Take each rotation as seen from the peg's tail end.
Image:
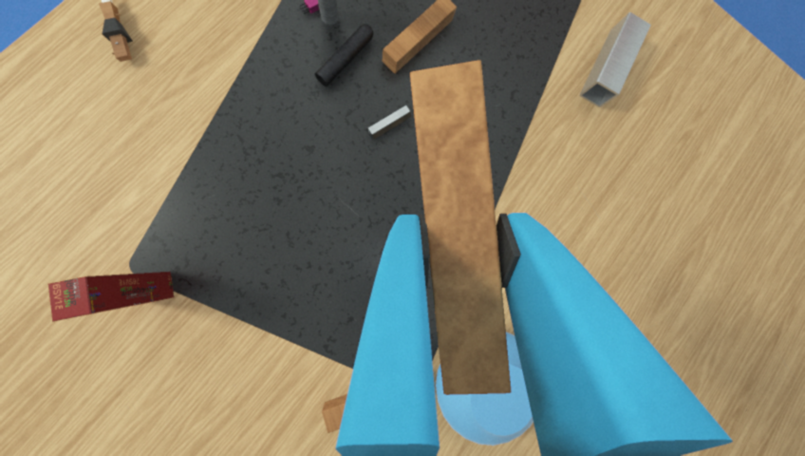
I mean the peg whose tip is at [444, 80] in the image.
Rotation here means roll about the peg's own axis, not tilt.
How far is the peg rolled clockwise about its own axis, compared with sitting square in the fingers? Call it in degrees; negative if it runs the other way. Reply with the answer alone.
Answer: -7
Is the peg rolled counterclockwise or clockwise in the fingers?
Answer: counterclockwise
